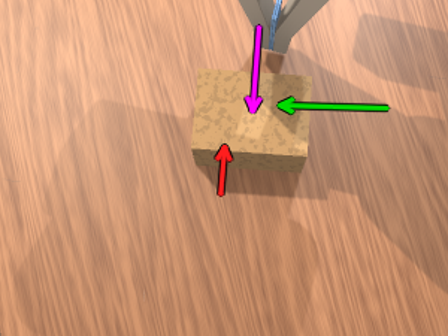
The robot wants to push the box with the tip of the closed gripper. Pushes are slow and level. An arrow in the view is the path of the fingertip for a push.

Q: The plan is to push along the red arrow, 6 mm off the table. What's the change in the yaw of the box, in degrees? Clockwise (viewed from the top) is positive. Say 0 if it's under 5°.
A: 14

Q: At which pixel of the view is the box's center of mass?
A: (251, 122)
